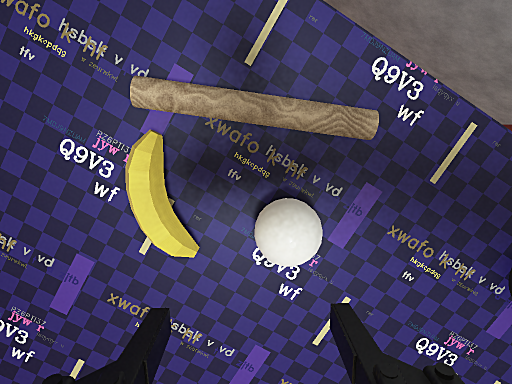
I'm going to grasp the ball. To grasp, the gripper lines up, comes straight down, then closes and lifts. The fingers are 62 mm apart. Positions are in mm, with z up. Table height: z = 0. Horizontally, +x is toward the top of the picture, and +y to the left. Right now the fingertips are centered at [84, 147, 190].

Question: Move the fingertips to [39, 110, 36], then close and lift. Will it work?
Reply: No
